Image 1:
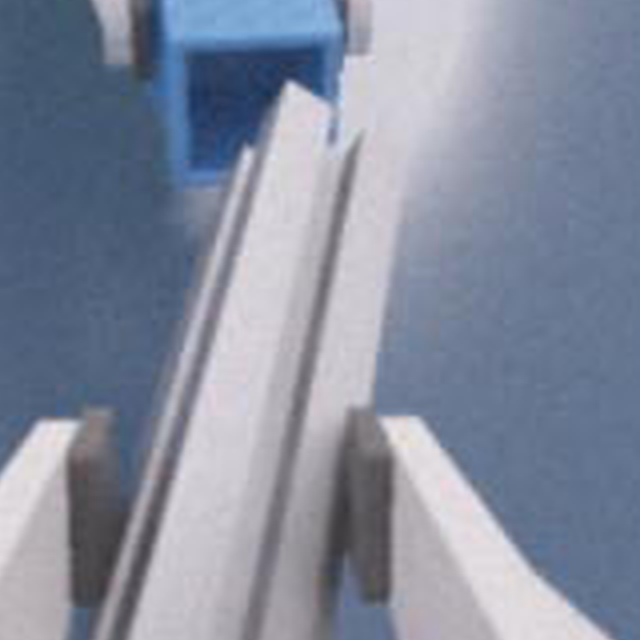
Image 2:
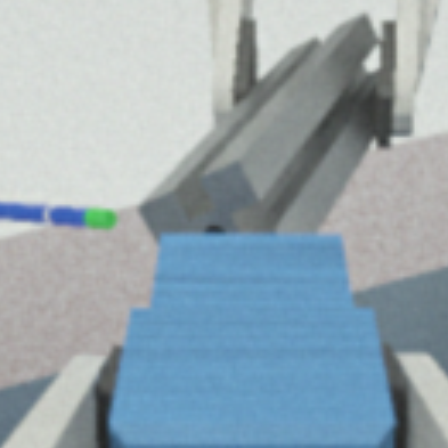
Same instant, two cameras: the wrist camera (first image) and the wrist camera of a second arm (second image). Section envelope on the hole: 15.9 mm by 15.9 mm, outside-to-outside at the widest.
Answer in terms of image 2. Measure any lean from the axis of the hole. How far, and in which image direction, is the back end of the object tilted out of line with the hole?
15° to the right

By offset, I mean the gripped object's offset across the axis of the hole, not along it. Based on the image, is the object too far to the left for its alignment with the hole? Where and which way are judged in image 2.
Yes

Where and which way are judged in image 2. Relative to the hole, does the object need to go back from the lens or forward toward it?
Back from the lens, 2 mm.

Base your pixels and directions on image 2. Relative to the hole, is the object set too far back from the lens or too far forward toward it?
Too far forward toward the lens, 2 mm.
